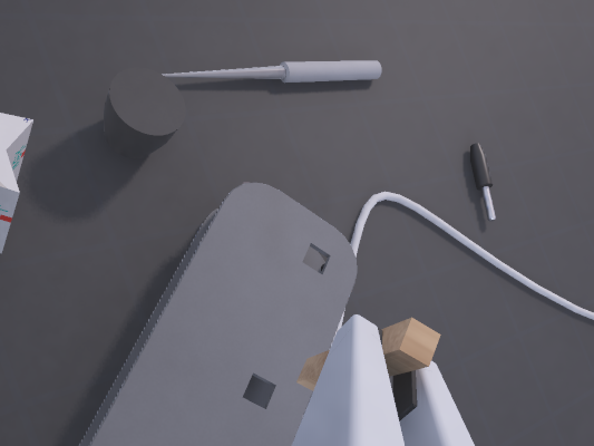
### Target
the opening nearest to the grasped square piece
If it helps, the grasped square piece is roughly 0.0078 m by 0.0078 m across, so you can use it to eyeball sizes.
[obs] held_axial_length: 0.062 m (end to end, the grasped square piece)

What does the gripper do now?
Tilt the grasped square piece's rear end 7.5° away from the camera, pivoting on its tip. Move the grasped square piece 1.8 mm up in the image and 4.1 mm towards the camera. Then slide it straight in.
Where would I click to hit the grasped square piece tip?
(313,376)
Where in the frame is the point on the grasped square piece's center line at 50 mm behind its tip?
(393,350)
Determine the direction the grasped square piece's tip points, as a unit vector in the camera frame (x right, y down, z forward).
[-0.47, 0.21, 0.86]
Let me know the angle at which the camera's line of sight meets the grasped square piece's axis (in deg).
22.5°
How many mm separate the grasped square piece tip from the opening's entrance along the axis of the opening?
28.2 mm
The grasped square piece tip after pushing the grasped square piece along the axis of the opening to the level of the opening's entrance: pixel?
(272,392)
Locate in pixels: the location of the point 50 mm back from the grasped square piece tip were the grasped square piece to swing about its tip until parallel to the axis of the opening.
(414,337)
